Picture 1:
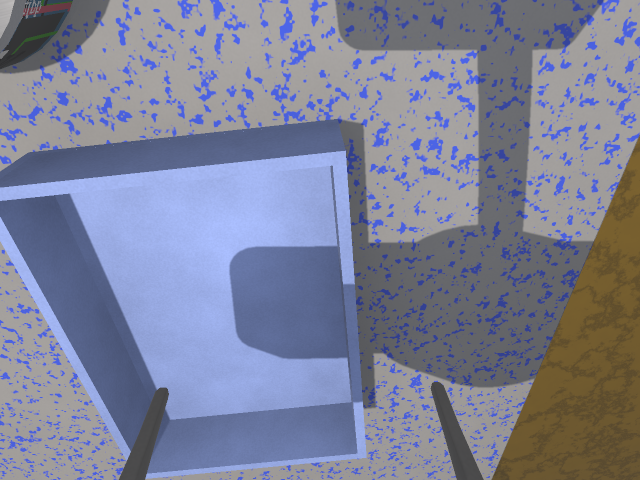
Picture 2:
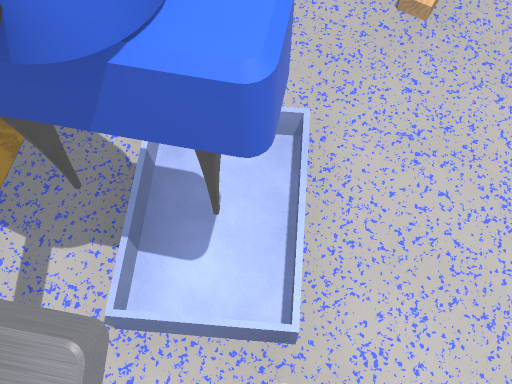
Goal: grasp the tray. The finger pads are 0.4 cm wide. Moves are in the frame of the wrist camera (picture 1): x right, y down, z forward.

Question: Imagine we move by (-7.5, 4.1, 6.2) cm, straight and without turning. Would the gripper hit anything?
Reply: No

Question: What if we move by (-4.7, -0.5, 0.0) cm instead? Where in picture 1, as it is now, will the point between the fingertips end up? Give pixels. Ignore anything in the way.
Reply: (136, 371)

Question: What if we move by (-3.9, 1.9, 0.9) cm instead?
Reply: (176, 440)

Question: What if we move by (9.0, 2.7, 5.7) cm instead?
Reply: (523, 407)

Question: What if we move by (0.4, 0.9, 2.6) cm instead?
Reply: (316, 388)

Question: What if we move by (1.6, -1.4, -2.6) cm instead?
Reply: (368, 368)

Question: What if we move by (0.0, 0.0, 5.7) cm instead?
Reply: (306, 342)
